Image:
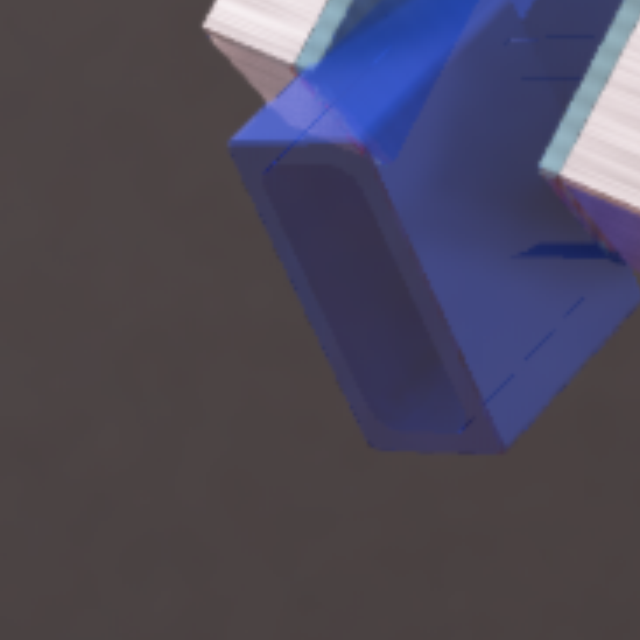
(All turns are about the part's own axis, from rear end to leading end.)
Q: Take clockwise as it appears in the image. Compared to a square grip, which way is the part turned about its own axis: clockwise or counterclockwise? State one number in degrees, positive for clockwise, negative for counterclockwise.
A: -26
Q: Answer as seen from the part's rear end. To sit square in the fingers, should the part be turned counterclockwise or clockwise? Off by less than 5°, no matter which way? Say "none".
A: counterclockwise
